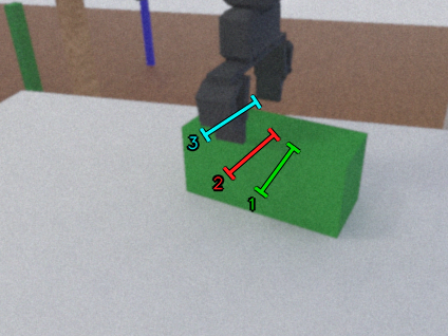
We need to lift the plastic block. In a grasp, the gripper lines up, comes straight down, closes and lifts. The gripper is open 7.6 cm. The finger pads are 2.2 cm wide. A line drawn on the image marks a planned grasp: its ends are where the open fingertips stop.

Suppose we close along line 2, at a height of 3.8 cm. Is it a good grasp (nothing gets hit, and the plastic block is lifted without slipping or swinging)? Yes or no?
Yes
